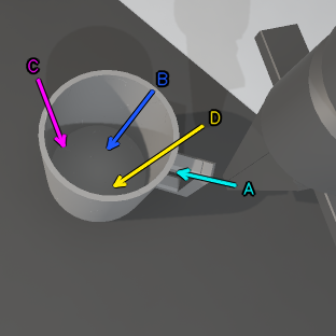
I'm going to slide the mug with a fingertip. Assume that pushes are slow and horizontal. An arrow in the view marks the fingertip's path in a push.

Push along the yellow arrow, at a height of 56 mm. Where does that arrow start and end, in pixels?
From [202, 126] to [115, 185]

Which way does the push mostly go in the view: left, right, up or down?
left

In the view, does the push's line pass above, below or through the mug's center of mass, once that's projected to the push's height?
Below it

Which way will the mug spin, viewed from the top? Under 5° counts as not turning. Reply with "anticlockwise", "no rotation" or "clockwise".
clockwise
